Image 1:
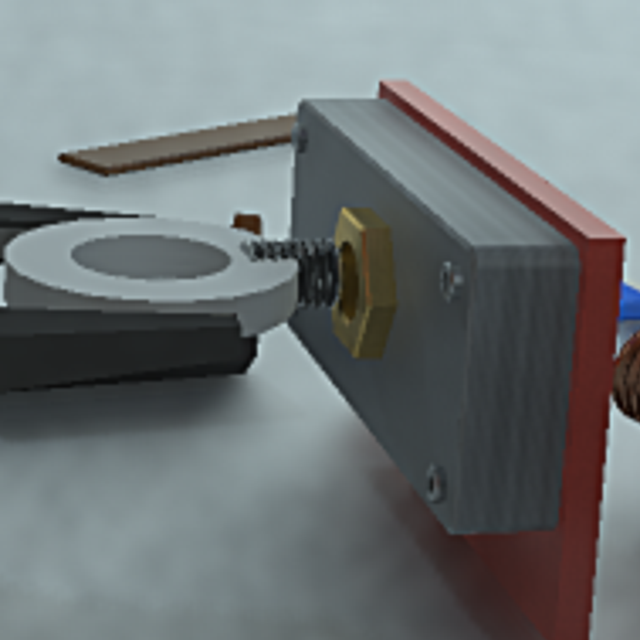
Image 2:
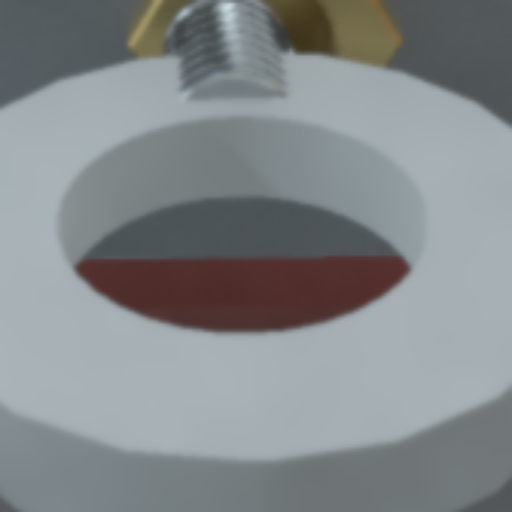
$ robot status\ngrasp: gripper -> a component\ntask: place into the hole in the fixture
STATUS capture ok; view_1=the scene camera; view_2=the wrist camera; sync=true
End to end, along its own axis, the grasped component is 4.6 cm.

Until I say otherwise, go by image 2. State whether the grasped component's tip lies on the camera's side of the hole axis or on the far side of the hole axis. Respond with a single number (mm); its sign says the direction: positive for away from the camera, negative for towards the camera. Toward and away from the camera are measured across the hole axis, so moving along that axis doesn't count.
-1

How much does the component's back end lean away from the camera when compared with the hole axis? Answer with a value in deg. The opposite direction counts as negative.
0
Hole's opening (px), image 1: (346, 282)

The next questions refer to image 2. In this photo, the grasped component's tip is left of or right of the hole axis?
Left

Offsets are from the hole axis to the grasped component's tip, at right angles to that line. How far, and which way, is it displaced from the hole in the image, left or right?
3 mm left
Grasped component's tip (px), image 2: (226, 48)
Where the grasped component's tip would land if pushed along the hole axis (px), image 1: (341, 273)
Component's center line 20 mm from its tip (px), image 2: (238, 196)
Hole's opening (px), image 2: (265, 46)
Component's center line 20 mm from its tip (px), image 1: (195, 276)
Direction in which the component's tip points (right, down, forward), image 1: [0.97, -0.01, 0.23]
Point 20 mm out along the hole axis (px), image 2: (276, 193)
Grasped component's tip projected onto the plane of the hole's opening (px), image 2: (226, 41)
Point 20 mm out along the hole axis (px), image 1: (206, 284)

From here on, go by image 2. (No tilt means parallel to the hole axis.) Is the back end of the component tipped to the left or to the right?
right

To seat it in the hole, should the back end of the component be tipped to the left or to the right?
left
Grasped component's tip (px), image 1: (334, 273)

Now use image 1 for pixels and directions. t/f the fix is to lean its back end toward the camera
false

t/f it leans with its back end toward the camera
true
